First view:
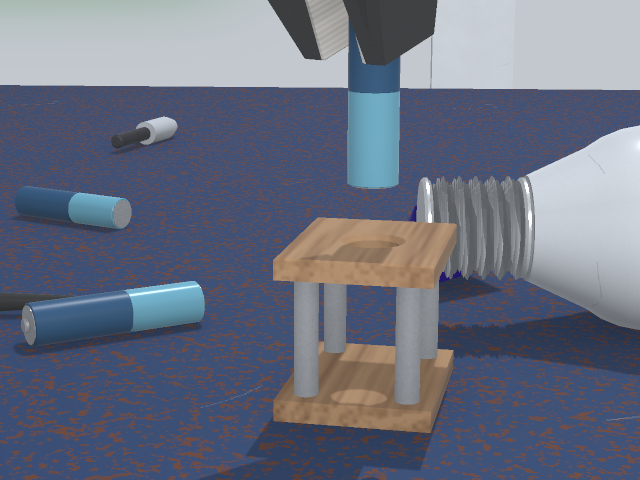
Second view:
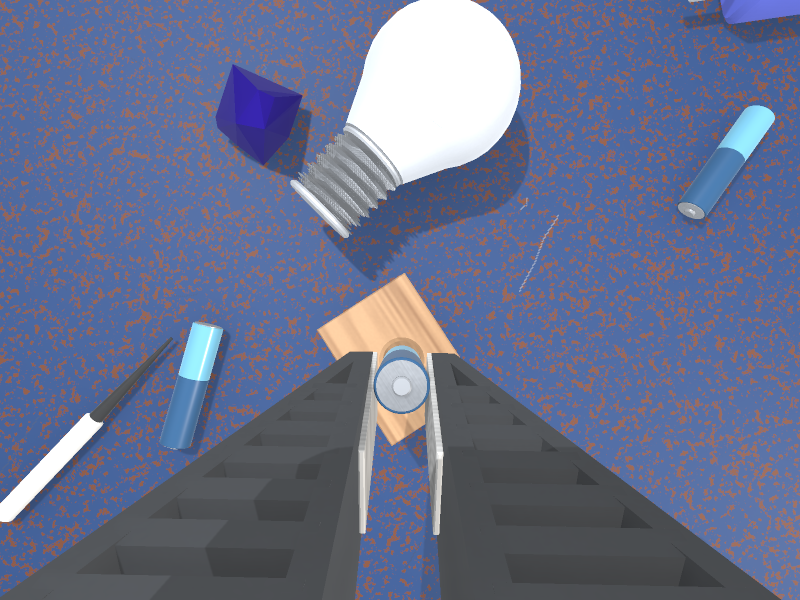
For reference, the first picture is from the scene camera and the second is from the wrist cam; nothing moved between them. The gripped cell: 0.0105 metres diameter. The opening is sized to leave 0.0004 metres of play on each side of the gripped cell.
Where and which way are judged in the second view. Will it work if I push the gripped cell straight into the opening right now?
Yes. It's lined up and straight, so push it straight in.

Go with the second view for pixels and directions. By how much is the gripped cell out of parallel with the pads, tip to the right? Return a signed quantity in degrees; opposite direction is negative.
0
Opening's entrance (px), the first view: (373, 240)
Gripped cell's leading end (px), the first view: (372, 184)
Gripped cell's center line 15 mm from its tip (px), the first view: (373, 111)
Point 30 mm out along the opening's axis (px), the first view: (375, 96)
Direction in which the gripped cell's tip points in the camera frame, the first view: [0.00, 0.98, 0.22]
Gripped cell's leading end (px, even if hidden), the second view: (401, 364)
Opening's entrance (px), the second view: (401, 360)
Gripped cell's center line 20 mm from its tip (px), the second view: (401, 372)
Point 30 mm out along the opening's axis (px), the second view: (401, 369)
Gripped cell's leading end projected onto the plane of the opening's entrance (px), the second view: (401, 361)
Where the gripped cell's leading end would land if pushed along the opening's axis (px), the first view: (372, 241)
